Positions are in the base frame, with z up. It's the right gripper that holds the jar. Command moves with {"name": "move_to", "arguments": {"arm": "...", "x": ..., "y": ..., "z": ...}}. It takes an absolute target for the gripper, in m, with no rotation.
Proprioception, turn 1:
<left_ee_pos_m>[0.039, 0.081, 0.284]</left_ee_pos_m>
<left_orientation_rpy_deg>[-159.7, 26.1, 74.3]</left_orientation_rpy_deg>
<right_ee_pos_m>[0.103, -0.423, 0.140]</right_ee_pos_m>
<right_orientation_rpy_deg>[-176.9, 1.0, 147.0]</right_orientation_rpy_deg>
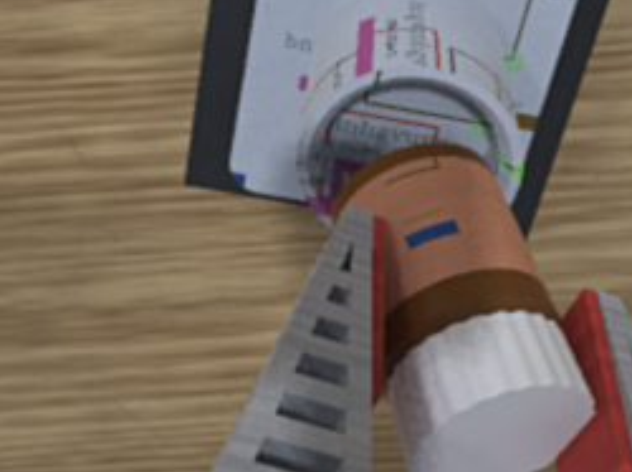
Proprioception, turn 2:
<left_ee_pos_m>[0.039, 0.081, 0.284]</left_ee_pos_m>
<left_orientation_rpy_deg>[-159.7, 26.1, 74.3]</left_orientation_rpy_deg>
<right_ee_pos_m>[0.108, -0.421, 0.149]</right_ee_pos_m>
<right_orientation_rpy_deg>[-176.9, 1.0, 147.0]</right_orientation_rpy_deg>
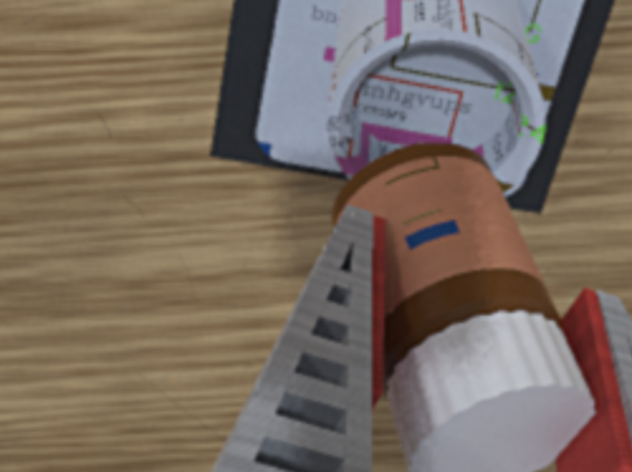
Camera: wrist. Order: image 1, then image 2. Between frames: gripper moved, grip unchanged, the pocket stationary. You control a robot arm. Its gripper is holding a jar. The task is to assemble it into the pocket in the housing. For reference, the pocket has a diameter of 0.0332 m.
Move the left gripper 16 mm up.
{"name": "move_to", "arguments": {"arm": "left", "x": 0.039, "y": 0.081, "z": 0.300}}
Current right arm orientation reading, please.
[-176.9, 1.0, 147.0]
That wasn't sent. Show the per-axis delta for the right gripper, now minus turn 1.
[0.005, 0.002, 0.009]
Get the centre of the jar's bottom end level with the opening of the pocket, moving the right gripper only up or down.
{"name": "move_to", "arguments": {"arm": "right", "x": 0.108, "y": -0.421, "z": 0.133}}
